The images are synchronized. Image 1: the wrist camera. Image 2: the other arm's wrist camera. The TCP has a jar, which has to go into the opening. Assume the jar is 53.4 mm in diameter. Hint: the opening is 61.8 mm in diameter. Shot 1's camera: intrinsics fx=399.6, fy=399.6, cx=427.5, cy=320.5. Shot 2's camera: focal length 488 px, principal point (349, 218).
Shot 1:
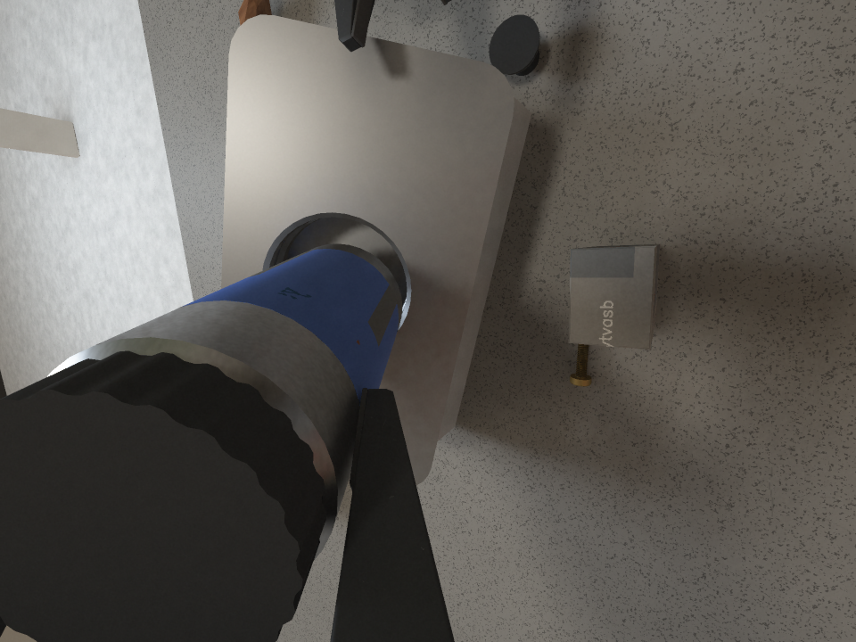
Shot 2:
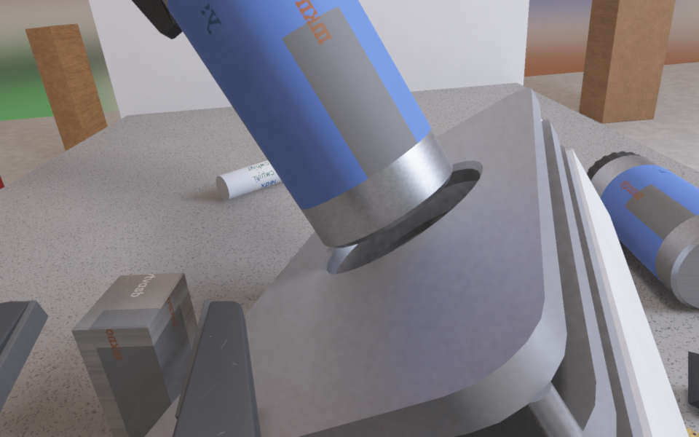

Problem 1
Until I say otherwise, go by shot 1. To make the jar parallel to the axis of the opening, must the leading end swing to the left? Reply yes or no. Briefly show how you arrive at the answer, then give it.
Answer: Leading end at (342, 304)
50 mm back along its center line: (305, 346)
If it were straight, that would be at (310, 346)
The difference has a component of 5.7 px to the left
At about 3.11 px/mm, that's 5.7 / 3.11 = 1.8 mm
Its tail end leans asin(1.8 / 50) = 2° that way, so its leading end points to the right
=> Yes
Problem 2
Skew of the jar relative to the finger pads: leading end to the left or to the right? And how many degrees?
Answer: 2° right
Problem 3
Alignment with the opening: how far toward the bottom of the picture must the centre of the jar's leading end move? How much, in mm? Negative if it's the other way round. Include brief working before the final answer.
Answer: Leading end at (342, 304), opening at (336, 289)
Gap along the axis ≈ 2.2 mm
Pushed straight in, it lands at (343, 303)
Its miss has a component of 13.4 px toward the bottom of the picture
Scale that way ≈ 2.19 px/mm
Offset = 13.4 / 2.19 = 6.1 mm
=> -6.1
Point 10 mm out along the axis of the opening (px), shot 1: (331, 295)
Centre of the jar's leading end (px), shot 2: (388, 207)
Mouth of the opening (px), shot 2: (397, 214)
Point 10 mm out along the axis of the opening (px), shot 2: (381, 191)
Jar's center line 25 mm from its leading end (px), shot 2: (352, 148)
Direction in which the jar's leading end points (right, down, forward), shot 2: [0.53, 0.82, 0.21]
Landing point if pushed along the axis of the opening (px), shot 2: (392, 212)
